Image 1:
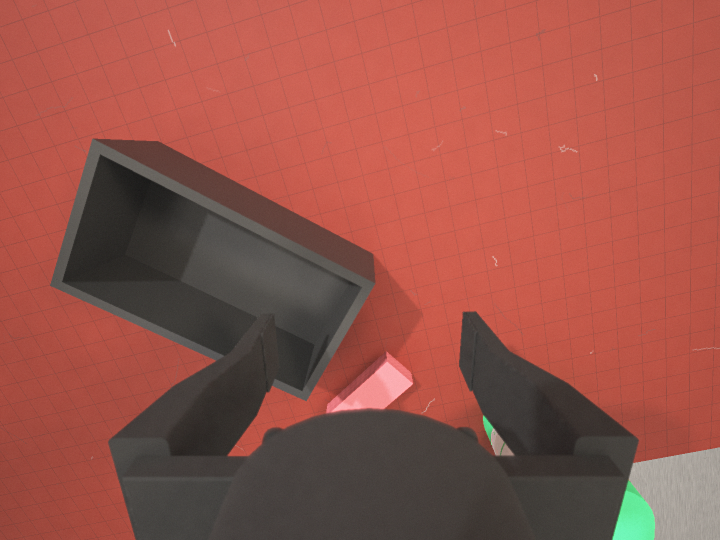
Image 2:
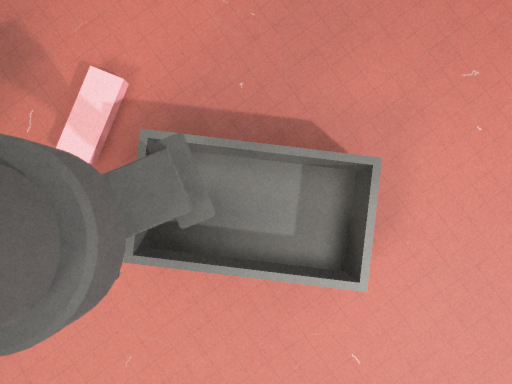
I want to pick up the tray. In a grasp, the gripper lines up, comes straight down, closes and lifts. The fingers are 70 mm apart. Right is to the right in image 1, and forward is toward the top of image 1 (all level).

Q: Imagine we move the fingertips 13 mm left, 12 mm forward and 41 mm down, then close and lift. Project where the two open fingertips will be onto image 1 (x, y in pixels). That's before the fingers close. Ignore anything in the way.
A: (268, 276) and (414, 274)

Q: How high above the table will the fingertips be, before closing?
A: 18 mm

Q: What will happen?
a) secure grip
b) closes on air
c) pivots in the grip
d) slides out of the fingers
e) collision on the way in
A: a

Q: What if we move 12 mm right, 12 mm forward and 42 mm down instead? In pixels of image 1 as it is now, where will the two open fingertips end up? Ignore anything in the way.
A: (320, 274) and (466, 273)

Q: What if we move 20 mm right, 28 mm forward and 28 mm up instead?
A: (316, 303) and (562, 300)
